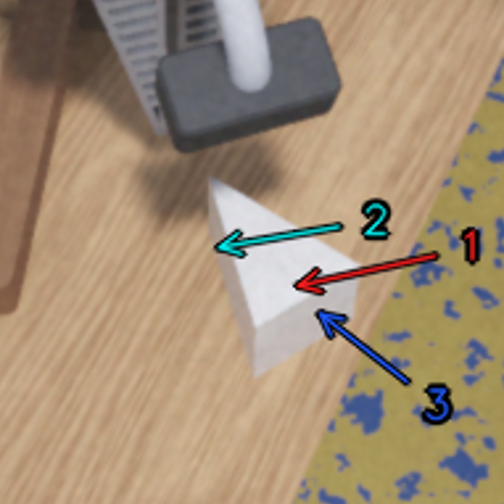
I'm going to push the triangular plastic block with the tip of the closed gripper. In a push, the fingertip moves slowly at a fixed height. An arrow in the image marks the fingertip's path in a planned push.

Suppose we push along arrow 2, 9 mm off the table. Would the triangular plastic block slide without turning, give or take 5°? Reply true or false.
false
